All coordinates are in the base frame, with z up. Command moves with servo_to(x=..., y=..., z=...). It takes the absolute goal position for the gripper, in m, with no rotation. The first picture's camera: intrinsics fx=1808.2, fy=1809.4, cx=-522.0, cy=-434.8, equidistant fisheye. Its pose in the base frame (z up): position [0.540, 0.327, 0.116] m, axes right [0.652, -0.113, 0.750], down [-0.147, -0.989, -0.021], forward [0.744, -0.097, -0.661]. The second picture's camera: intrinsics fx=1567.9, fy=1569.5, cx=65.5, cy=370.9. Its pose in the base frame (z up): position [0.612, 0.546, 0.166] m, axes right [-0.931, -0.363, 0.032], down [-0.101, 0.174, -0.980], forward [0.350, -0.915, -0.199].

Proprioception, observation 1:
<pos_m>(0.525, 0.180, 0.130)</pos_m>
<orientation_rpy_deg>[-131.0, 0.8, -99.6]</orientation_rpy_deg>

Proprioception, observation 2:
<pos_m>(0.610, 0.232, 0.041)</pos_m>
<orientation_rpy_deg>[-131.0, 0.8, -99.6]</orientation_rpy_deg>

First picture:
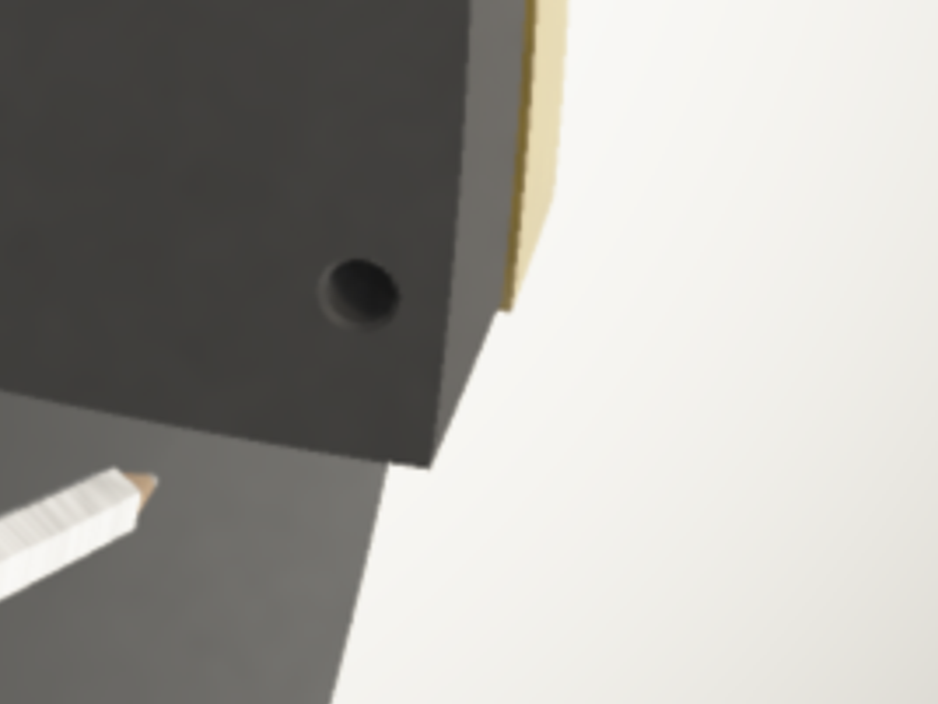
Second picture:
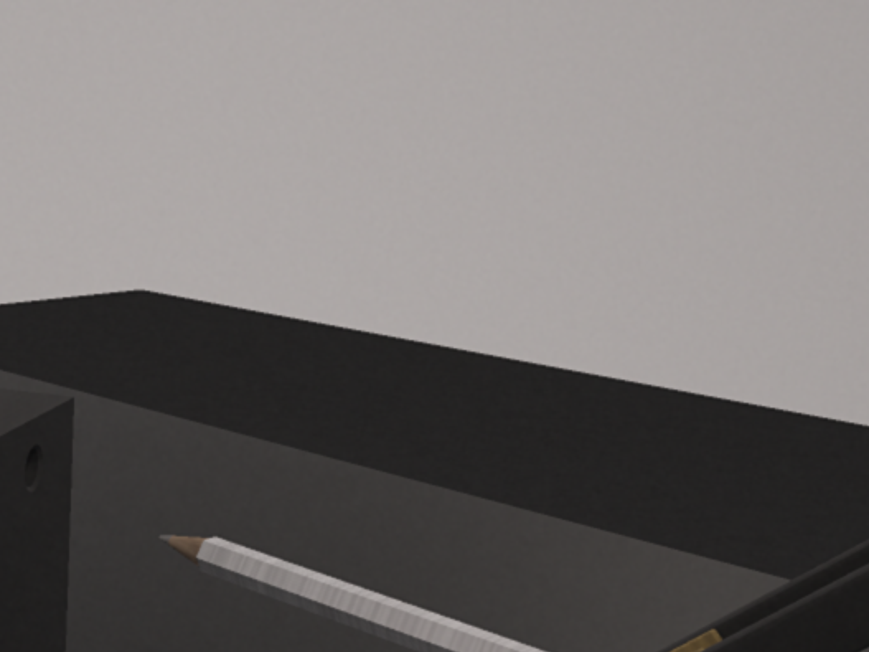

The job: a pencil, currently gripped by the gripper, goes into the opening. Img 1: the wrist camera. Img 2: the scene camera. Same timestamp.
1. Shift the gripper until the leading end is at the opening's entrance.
servo_to(x=0.639, y=0.246, z=0.059)
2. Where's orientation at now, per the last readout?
[-131.0, 0.8, -99.6]
